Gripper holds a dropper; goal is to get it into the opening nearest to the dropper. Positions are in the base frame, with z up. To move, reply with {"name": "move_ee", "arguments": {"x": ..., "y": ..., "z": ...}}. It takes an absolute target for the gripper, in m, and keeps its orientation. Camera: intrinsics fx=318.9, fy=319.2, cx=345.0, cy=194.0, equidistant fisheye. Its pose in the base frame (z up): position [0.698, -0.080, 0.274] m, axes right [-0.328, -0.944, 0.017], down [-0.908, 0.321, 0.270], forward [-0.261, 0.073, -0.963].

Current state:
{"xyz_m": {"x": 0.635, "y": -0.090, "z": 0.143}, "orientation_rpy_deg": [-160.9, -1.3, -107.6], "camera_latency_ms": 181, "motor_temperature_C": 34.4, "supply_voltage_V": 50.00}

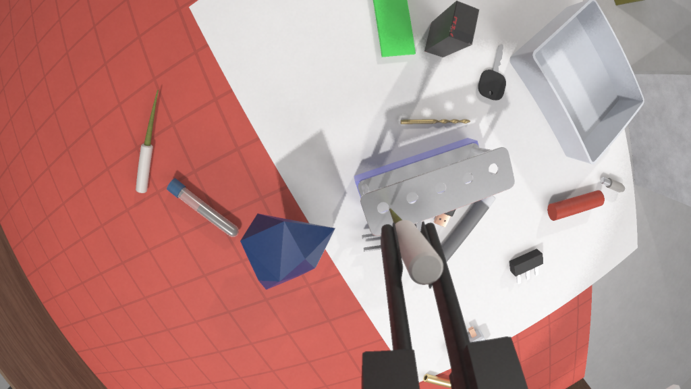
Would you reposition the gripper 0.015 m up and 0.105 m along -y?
{"name": "move_ee", "arguments": {"x": 0.635, "y": -0.195, "z": 0.158}}
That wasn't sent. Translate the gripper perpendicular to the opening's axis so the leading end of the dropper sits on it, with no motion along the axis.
{"name": "move_ee", "arguments": {"x": 0.637, "y": -0.086, "z": 0.143}}
